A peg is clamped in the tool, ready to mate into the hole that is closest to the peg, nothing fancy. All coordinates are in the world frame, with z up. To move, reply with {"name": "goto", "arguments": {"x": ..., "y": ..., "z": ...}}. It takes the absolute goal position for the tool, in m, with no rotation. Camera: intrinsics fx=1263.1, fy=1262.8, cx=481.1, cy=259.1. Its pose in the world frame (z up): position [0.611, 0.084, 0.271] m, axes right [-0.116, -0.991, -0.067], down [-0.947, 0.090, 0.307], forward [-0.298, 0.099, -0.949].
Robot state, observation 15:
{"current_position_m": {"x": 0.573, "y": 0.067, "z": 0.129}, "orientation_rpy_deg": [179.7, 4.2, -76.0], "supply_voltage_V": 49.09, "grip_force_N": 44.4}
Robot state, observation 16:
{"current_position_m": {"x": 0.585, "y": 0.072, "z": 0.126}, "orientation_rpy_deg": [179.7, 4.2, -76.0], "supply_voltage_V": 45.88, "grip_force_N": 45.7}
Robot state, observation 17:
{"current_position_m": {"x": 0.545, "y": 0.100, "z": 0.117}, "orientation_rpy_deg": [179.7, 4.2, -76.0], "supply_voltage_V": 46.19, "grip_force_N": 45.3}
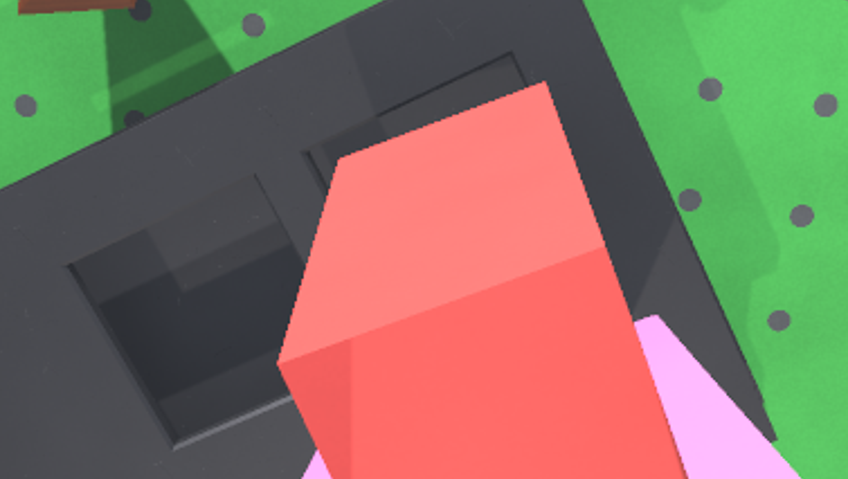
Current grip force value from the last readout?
45.3 N
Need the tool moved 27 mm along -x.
{"name": "goto", "arguments": {"x": 0.518, "y": 0.100, "z": 0.117}}
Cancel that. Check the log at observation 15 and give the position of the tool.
{"x": 0.573, "y": 0.067, "z": 0.129}
